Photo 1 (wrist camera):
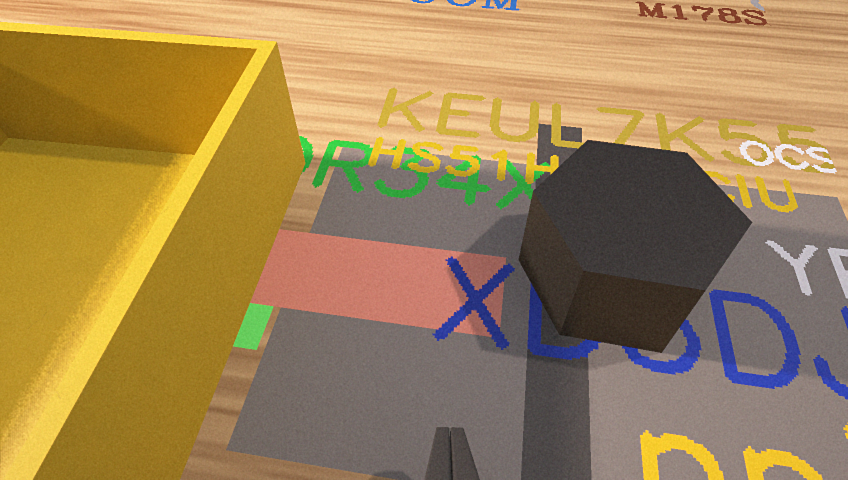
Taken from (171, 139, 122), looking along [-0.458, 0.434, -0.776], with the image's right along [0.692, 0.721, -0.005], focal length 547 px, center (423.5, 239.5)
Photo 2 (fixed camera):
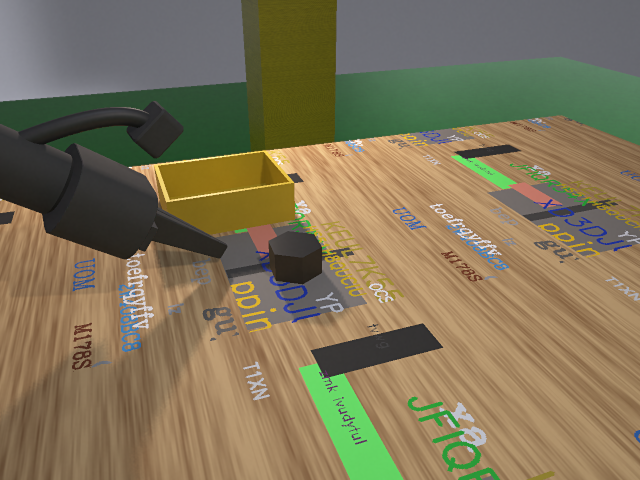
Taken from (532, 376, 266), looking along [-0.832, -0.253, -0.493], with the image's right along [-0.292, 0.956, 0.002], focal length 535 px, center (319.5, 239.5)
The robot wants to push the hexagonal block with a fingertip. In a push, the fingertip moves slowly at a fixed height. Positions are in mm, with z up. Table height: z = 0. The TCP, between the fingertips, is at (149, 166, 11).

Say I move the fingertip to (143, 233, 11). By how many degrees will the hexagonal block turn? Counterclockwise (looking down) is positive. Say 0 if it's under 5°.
0

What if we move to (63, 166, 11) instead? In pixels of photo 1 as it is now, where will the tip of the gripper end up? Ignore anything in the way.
(221, 221)
